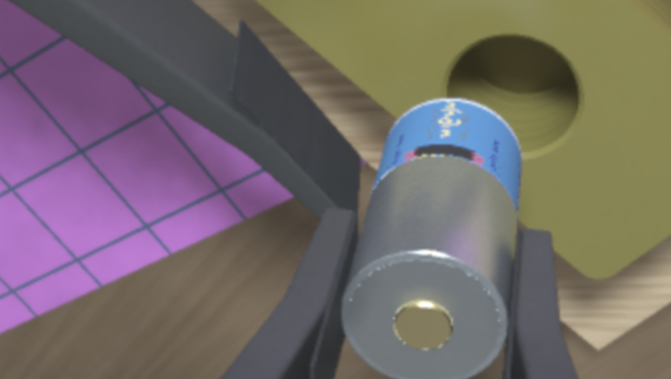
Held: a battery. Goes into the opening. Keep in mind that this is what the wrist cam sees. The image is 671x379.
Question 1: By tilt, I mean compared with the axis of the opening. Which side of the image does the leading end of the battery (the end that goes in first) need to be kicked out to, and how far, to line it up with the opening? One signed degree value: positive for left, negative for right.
-2°
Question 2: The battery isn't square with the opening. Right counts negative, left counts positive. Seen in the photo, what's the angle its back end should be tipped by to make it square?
2°
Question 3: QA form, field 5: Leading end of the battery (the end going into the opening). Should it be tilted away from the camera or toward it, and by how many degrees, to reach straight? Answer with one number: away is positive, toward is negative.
-4°
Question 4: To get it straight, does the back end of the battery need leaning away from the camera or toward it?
Away from the camera
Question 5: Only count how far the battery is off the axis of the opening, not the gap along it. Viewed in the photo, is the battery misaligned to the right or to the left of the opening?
Left
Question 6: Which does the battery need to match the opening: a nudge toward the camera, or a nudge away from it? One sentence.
It needs a nudge toward the camera.
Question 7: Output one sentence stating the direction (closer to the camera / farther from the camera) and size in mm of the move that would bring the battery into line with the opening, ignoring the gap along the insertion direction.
Move it 4 mm closer to the camera.
